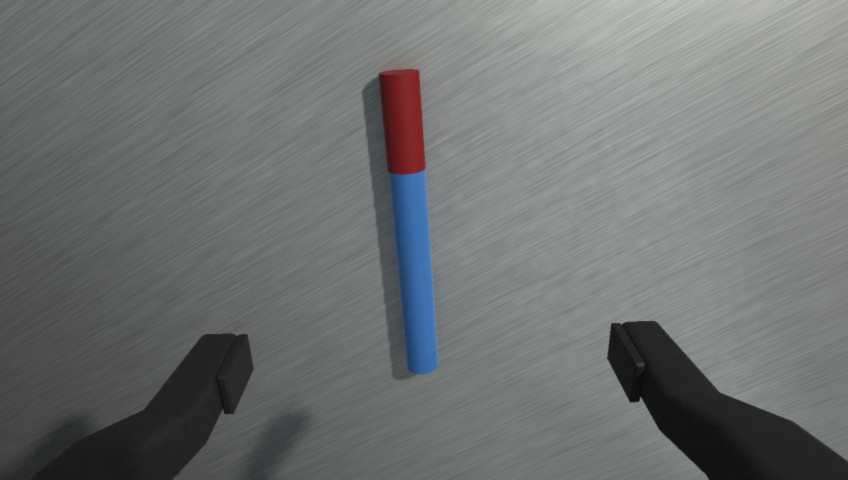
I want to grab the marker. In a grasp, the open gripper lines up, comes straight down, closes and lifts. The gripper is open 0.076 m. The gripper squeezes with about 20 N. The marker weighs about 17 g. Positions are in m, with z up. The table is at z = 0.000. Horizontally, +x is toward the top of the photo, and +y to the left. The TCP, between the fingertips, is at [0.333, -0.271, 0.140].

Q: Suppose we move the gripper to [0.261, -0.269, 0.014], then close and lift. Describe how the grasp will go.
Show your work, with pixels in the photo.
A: Open fingertips: [338, 326] and [501, 321]
Their height above the table: 0.014 m
Way in: clear.
The fingers overlap it by 0.002 m from their tips.
They meet a corner or a slope.
That's too steep for friction to hold.
Answer: It slips out of the fingers as they lift.

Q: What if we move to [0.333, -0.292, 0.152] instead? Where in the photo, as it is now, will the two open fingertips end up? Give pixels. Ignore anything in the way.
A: [343, 387] and [738, 376]
